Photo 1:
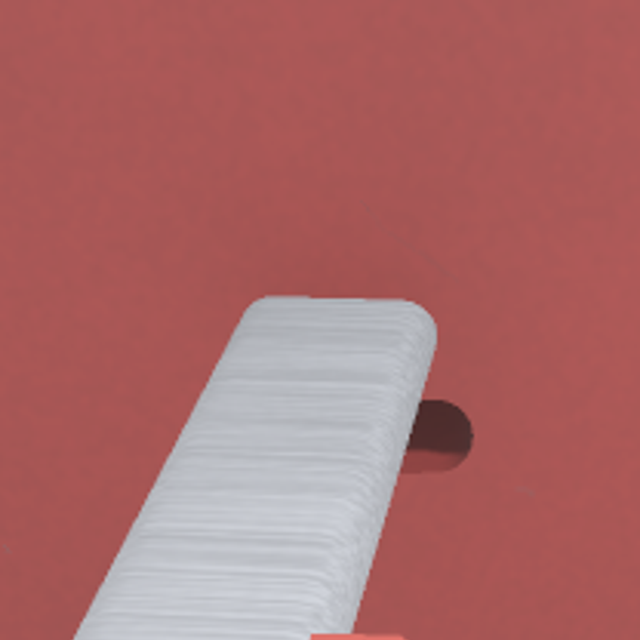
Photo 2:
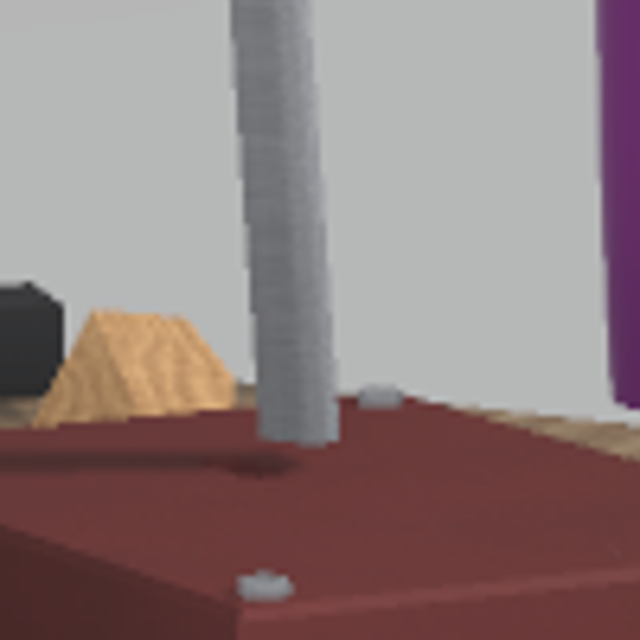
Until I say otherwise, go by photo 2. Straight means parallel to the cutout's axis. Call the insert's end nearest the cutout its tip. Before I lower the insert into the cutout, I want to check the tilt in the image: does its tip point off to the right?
Yes
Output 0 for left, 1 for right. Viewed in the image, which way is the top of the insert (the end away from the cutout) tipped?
0
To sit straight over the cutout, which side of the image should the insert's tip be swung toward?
Left
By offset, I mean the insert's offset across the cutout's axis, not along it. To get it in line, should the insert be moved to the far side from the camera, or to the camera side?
To the camera side, 5 mm.
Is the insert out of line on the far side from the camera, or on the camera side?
On the far side from the camera, 5 mm.
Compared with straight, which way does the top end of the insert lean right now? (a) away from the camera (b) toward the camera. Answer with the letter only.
a
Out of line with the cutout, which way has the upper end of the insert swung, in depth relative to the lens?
Away from the lens
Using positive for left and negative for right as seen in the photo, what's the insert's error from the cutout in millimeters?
-5 mm
